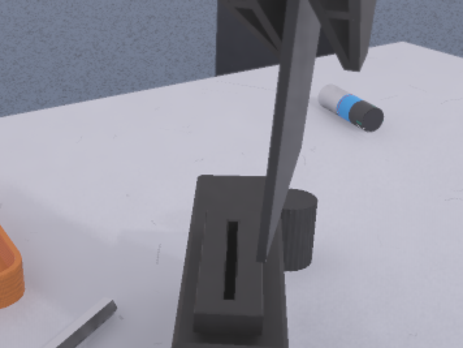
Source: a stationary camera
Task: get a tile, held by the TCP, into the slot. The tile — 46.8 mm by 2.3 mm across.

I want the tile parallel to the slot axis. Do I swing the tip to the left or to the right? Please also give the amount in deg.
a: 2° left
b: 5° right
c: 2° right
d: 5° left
c
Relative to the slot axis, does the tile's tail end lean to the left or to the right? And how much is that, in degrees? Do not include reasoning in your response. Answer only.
2° right
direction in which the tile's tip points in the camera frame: [0.04, 0.66, 0.75]
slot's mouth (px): [231, 256]
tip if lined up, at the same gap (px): [234, 193]
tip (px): [280, 201]
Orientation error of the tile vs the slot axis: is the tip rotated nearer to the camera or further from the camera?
further
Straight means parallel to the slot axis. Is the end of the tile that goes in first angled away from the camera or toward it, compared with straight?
away
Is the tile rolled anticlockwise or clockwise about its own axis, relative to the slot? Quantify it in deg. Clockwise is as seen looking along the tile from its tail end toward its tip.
12° clockwise
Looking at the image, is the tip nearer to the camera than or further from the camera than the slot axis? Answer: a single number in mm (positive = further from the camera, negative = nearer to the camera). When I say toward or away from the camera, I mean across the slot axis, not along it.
-4
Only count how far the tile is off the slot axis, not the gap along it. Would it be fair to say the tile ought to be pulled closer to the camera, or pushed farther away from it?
pushed
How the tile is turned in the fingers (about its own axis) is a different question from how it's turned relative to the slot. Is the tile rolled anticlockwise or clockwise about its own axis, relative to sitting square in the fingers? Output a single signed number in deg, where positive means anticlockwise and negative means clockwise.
16
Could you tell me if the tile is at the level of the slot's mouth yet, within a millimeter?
no
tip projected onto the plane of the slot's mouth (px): [275, 265]
